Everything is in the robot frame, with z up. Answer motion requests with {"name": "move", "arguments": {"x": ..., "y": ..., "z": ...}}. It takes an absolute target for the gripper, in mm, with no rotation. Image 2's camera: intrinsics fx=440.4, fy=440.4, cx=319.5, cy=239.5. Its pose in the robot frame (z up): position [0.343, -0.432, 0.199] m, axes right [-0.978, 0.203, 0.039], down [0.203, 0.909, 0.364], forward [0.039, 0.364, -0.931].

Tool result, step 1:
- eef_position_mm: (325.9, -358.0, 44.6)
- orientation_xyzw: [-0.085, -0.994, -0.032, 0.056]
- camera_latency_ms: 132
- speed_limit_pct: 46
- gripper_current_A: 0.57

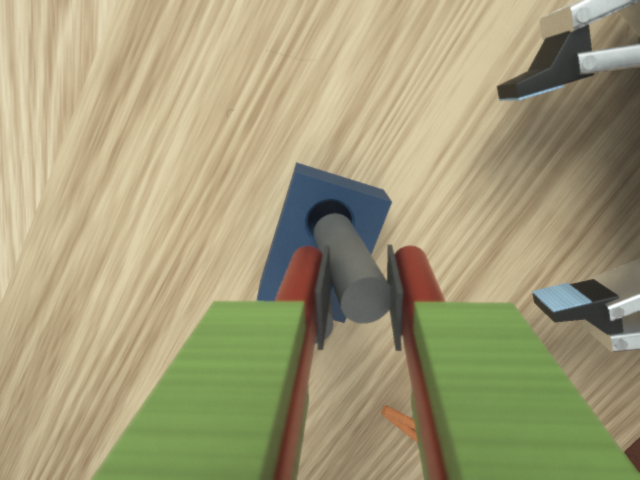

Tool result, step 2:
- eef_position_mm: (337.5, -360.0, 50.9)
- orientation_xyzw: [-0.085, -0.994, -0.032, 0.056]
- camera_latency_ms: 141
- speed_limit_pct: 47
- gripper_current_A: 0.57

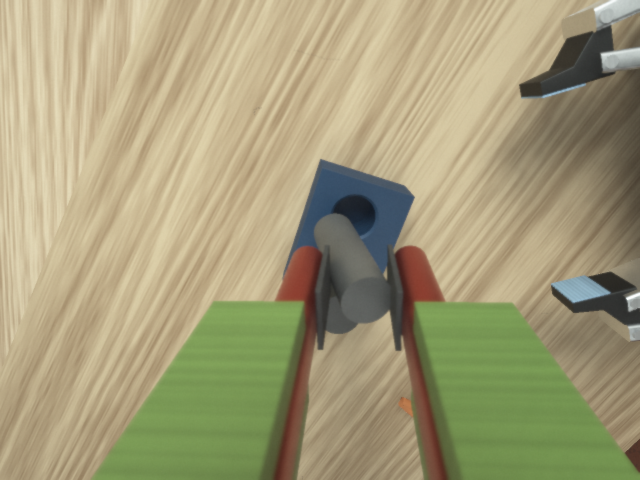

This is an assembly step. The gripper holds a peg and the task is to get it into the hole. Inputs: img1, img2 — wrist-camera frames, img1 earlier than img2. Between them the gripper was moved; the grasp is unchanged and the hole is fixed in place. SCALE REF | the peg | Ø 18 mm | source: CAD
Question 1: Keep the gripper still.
{"name": "move", "arguments": {"x": 337.5, "y": -360.0, "z": 50.9}}
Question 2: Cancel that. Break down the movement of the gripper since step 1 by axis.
(11.6, -2.0, 6.3)
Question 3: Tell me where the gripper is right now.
(337.5, -360.0, 50.9)
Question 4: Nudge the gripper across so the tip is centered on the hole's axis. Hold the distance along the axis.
{"name": "move", "arguments": {"x": 326.6, "y": -361.4, "z": 50.9}}
